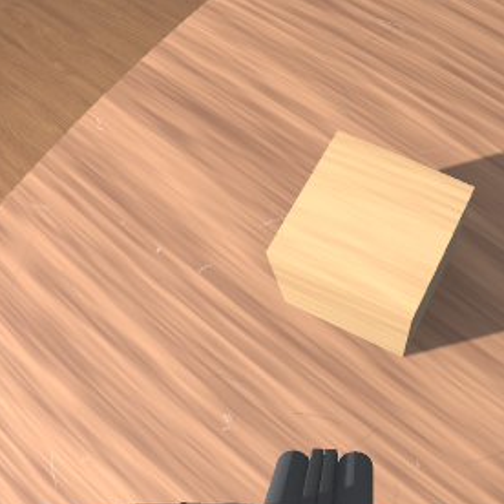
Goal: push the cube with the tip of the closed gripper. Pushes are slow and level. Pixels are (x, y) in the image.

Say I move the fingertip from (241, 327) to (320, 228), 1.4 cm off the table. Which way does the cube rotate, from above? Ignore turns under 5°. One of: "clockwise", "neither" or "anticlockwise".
clockwise

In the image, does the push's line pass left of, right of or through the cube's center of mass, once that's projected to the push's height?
Left of it

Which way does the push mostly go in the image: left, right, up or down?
up
